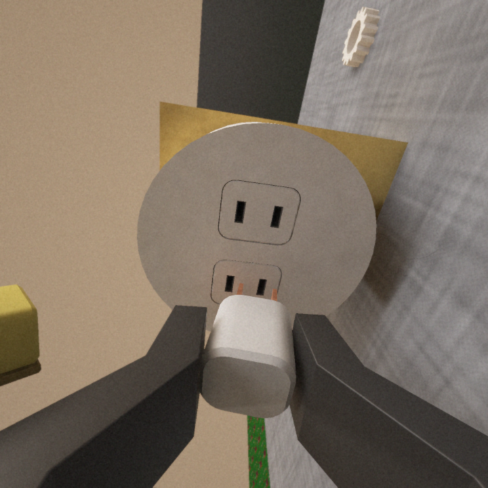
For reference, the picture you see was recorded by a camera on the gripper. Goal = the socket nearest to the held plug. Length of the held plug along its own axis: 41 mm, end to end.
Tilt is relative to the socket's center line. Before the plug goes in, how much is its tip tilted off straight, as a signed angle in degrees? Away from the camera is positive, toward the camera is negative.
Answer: +6.0°
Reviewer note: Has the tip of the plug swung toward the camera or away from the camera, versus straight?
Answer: The tip has swung 6.0° away from the camera.
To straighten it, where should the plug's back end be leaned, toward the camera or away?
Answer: It should be leaned away from the camera.
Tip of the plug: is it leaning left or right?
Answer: Right.
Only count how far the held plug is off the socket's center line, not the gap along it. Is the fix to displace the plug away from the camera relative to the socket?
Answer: No
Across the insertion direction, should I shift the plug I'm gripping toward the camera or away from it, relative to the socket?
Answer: I should shift it toward the camera.
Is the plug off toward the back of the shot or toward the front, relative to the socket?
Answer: Toward the back
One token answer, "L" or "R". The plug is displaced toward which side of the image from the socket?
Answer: R
